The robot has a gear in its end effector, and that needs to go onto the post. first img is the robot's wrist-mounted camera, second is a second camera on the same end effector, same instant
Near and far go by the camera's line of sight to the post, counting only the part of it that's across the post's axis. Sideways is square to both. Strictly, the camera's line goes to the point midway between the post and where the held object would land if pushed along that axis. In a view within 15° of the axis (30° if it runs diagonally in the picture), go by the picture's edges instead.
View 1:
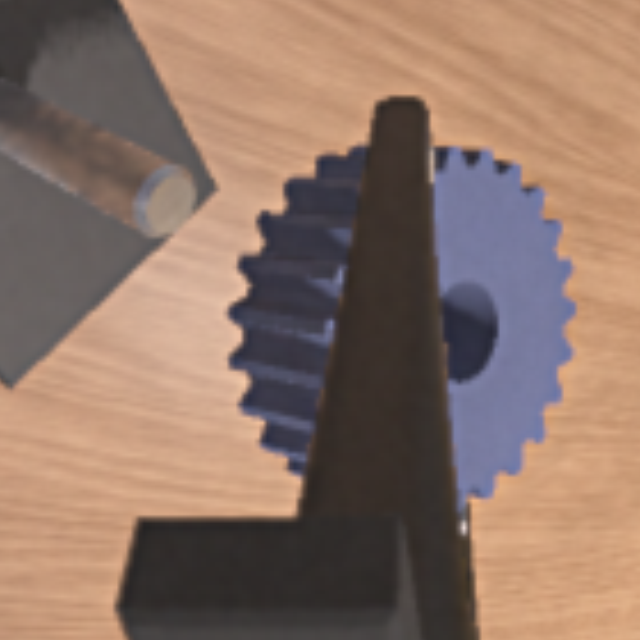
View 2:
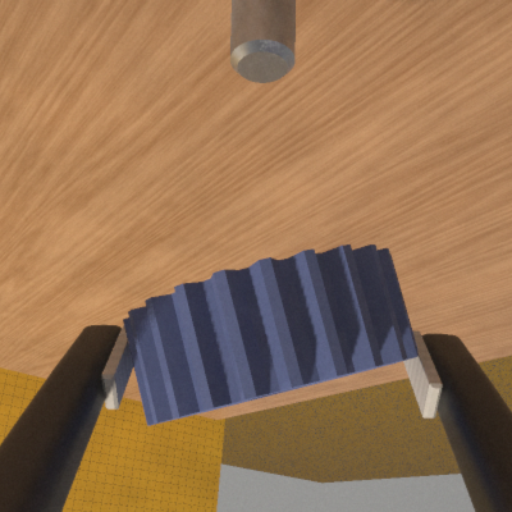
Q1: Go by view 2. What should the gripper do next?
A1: Tilt the gear's back end 15.3 deg left and 3.4 deg closer to the camera, pivoting on its leading end. Shift the gear 3 mm farther from the camera. Then push it straight on.

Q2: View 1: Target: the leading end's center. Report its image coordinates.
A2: (364, 318)

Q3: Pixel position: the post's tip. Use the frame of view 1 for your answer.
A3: (171, 204)

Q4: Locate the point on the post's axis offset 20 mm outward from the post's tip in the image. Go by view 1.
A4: (258, 248)

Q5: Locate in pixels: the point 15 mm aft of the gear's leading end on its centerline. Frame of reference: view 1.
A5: (451, 330)

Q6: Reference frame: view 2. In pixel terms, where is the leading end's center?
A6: (257, 292)

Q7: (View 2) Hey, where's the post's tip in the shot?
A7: (262, 68)

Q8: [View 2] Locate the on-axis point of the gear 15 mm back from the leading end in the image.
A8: (279, 379)

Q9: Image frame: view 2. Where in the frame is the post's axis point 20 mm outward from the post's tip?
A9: (260, 169)

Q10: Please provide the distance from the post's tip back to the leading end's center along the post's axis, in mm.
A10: 43 mm

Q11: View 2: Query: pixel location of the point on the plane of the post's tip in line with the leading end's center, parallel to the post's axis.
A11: (261, 58)

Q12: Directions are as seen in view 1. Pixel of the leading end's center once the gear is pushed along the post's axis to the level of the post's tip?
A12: (157, 213)

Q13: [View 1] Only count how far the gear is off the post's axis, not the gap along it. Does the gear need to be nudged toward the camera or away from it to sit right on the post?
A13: Away from it

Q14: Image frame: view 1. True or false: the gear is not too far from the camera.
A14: True

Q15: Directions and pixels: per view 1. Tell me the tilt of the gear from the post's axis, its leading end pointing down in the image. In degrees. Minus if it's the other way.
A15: 12.5
